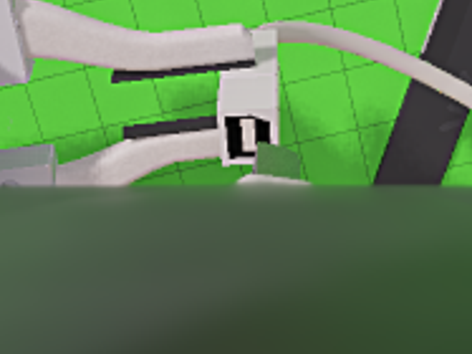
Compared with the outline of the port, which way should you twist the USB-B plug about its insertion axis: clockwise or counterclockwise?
Twist it counterclockwise.
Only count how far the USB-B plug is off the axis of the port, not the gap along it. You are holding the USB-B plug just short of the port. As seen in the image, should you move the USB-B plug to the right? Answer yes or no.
No
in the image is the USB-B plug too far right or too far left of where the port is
too far right
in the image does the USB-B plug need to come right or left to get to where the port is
left
